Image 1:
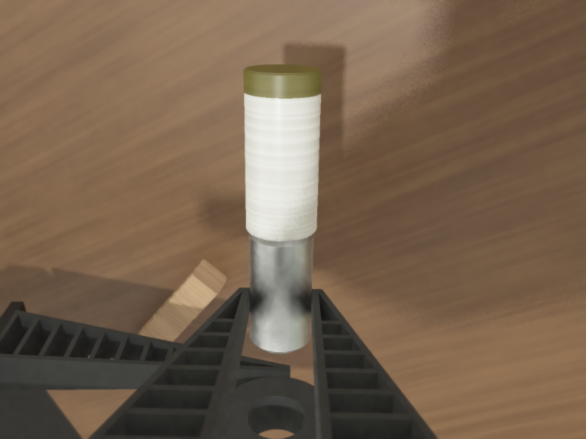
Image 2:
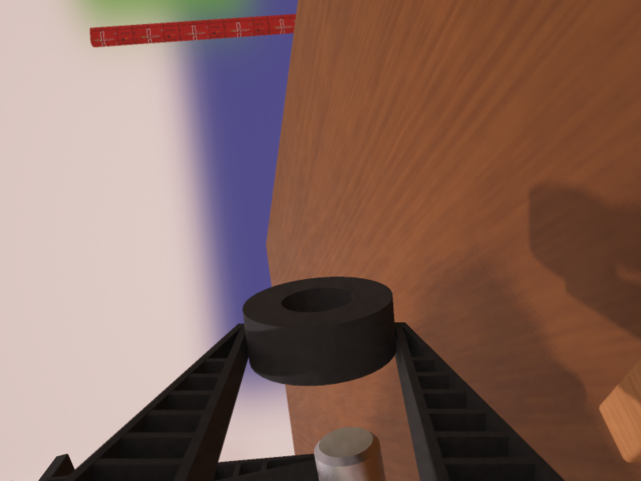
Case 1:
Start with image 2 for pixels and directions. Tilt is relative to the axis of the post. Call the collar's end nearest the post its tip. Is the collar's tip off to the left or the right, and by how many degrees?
The left, 4°

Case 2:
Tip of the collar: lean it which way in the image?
Right

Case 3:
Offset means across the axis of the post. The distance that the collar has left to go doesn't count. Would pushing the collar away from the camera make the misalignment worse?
No

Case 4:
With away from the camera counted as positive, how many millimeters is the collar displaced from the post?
-0.9 mm

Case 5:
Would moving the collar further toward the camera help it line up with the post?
No

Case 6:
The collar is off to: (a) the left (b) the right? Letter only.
a

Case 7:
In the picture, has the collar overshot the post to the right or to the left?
It has overshot to the left.

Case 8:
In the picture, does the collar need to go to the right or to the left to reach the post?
It needs to go to the right.
